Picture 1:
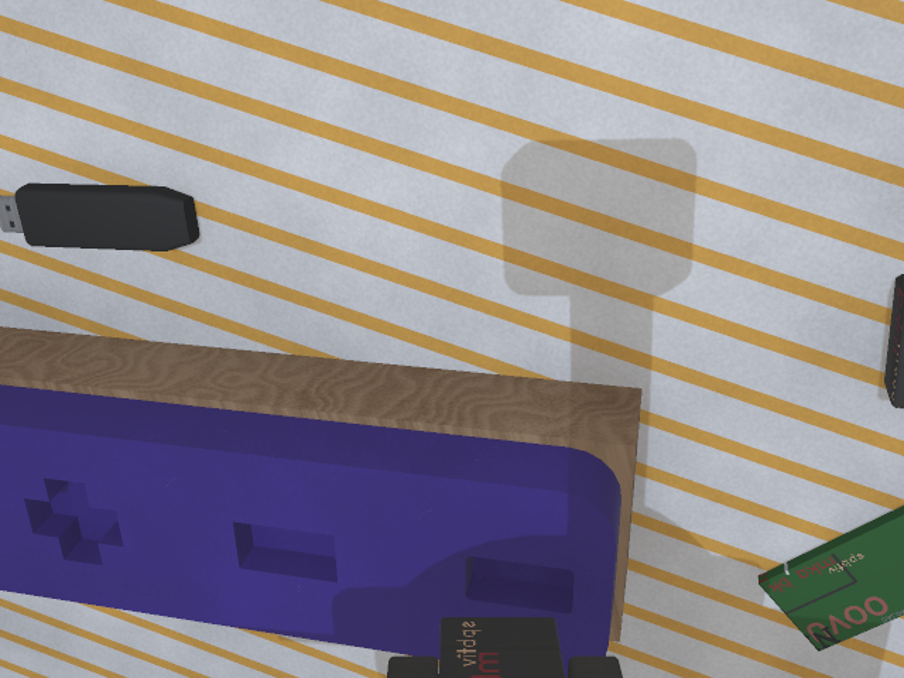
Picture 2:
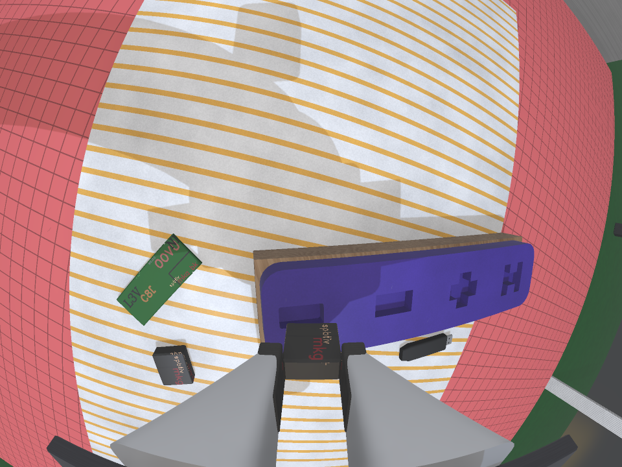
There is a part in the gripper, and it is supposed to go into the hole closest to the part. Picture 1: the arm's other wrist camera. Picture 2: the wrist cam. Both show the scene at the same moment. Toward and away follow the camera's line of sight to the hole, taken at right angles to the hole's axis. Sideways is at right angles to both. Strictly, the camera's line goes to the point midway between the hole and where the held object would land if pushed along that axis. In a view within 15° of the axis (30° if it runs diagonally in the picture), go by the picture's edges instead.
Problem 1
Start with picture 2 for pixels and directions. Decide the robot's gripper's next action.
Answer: Tilt the part's rear end 14.9° to the right and 3.2° nearer to the camera, pivoting on its leading end. Move the part 1.0 mm to the left and 1.0 mm nearer to the camera. Then slide it straight in.
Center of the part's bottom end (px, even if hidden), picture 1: (497, 638)
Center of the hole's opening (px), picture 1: (518, 585)
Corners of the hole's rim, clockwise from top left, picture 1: (465, 555), (574, 570), (572, 614), (465, 599)
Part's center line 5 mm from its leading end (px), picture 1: (498, 656)
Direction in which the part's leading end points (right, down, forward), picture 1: [0.00, -0.32, 0.95]
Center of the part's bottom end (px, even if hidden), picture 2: (312, 332)
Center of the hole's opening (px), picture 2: (301, 316)
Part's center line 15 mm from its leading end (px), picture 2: (312, 356)
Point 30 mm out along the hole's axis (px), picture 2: (317, 349)
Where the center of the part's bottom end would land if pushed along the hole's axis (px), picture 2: (304, 317)
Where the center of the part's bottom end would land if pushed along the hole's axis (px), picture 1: (511, 581)
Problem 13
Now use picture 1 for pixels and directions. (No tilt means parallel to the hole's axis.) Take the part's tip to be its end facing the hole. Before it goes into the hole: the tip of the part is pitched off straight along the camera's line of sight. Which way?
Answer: Away from the lens
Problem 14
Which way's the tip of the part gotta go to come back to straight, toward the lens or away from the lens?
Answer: Toward
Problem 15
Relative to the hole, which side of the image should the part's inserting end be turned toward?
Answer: Right
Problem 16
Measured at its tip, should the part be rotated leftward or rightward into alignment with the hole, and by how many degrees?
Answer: Rightward, 11.1°
